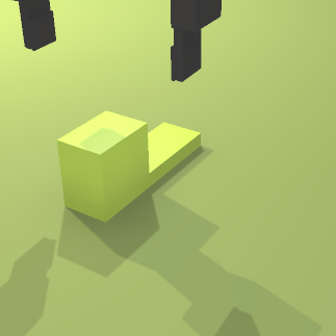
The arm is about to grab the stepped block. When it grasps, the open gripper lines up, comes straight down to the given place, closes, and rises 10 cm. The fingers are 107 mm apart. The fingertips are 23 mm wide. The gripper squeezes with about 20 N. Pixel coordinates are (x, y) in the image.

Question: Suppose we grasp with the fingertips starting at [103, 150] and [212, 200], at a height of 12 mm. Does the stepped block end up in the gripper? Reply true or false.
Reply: true
